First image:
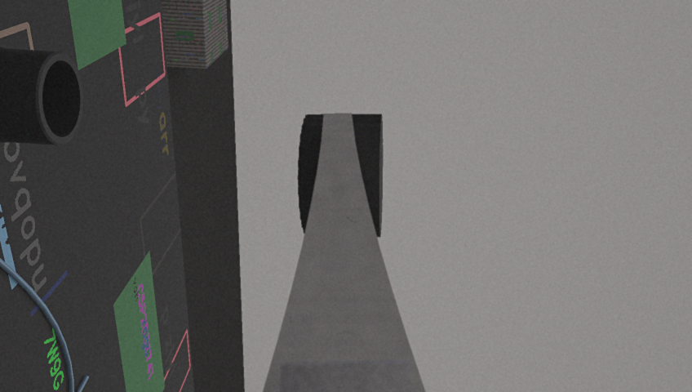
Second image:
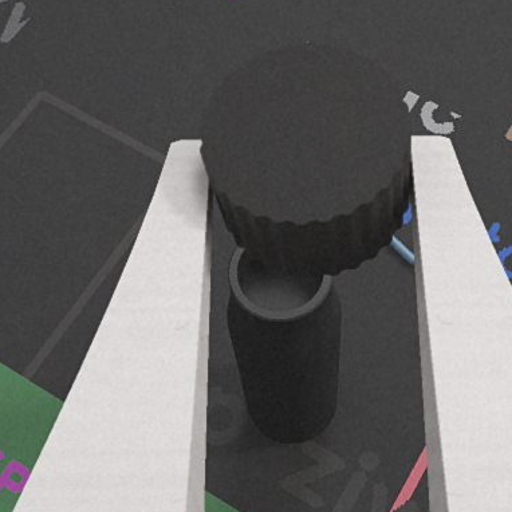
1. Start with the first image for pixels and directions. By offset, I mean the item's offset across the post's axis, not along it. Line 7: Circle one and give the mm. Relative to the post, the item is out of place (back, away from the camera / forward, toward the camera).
Forward, toward the camera, 1.7 mm
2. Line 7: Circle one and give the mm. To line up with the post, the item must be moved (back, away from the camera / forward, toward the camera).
Back, away from the camera, 1.7 mm
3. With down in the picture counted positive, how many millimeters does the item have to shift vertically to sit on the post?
-14.2 mm
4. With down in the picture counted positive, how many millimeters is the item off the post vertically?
14.2 mm
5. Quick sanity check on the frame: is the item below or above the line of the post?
Below
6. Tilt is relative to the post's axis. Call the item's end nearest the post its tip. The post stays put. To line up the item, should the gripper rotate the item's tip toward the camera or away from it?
Rotate the tip 3° toward the camera.
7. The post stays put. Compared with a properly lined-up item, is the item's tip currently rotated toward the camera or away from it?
The tip is rotated 3° away from the camera.
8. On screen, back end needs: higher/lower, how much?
Lower, 3°
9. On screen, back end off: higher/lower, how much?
Higher, 3°
